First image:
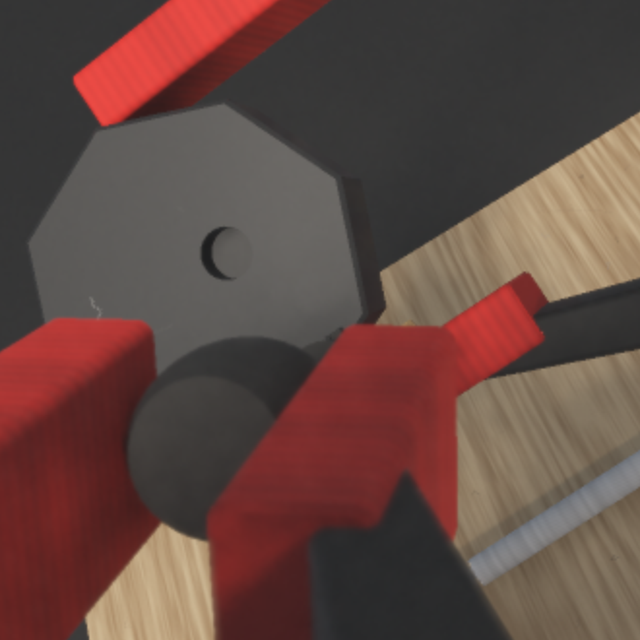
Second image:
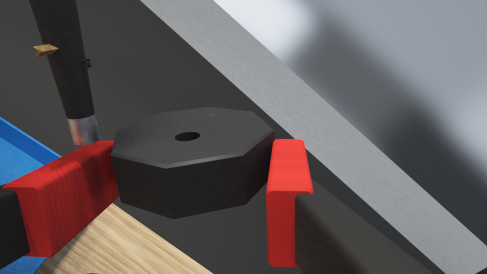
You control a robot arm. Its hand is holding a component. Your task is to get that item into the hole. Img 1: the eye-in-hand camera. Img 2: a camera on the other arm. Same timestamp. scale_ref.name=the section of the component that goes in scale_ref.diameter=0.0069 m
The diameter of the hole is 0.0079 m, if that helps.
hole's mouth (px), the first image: (226, 253)
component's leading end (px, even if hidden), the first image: (386, 351)
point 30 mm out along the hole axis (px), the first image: (154, 259)
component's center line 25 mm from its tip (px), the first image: (351, 372)
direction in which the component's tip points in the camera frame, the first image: [0.12, -0.07, 0.99]
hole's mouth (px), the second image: (187, 136)
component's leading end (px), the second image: (87, 140)
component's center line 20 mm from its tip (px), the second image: (69, 68)
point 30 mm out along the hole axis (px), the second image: (174, 34)
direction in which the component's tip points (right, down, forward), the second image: [0.05, 0.93, 0.36]
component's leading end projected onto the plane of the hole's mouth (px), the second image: (90, 153)
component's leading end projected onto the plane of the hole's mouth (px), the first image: (390, 348)
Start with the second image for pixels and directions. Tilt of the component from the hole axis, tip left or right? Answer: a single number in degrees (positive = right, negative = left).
0.0
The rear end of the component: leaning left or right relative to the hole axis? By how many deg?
0.0°
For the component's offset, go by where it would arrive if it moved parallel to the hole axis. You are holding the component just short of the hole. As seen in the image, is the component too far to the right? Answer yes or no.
No
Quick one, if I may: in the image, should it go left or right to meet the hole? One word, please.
right
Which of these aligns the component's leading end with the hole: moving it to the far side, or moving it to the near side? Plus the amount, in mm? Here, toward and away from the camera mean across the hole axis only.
0 mm
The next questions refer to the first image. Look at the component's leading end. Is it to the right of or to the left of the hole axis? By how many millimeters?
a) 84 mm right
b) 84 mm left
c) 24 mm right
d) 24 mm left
c
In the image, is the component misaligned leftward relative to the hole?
No
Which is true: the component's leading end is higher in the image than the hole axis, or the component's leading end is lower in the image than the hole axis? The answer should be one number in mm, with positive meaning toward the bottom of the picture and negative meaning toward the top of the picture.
14
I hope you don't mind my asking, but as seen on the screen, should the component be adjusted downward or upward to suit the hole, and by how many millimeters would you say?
Upward, 14 mm
